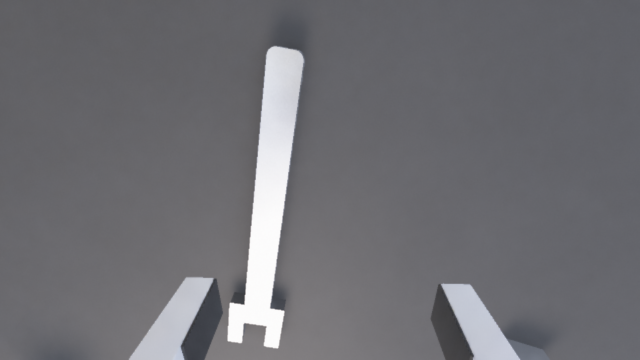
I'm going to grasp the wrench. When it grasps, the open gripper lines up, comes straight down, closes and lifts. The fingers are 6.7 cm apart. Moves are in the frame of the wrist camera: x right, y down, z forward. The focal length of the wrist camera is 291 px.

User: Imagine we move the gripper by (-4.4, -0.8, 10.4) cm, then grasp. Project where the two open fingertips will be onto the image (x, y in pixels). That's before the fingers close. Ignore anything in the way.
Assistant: (206, 222) and (306, 224)

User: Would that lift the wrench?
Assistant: Yes
